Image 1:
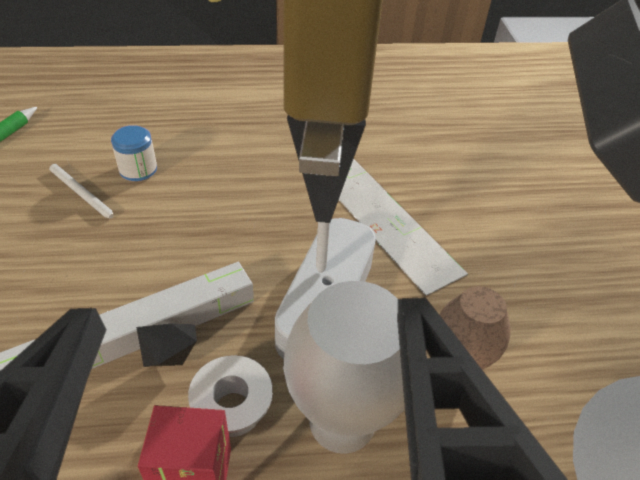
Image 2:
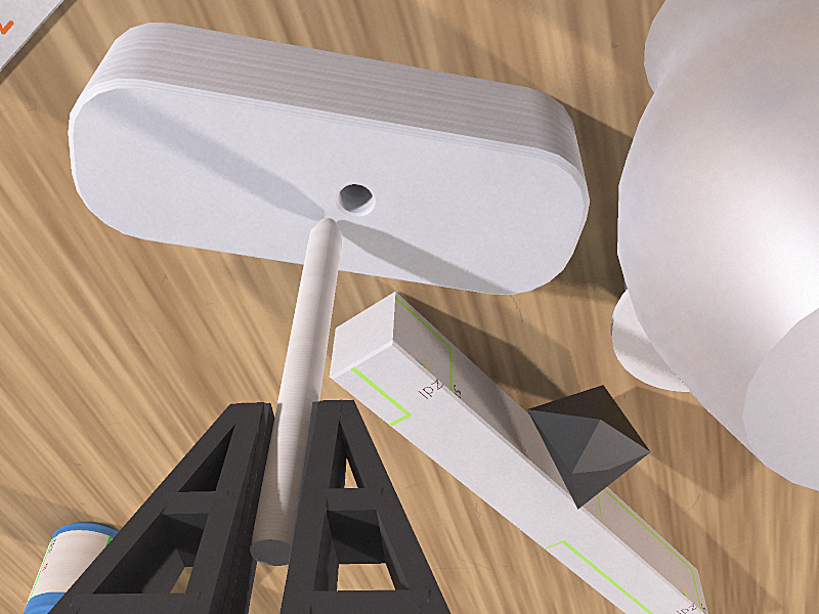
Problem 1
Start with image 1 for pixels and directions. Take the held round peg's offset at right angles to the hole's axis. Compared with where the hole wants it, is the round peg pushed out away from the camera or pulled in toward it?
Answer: Pushed out
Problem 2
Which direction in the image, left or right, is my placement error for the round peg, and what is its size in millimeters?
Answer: Left, 4 mm
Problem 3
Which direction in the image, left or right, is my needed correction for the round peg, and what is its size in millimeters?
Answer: Right, 4 mm
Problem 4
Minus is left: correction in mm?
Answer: 4 mm
